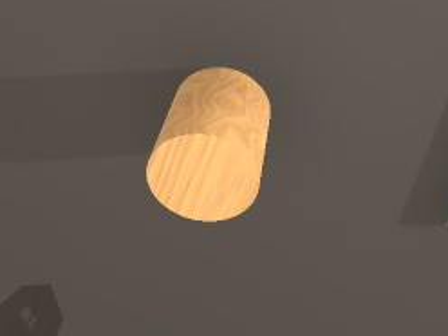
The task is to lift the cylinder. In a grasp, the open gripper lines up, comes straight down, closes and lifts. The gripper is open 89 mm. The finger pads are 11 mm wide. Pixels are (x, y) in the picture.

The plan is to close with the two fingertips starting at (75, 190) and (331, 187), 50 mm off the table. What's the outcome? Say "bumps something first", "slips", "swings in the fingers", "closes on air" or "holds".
closes on air
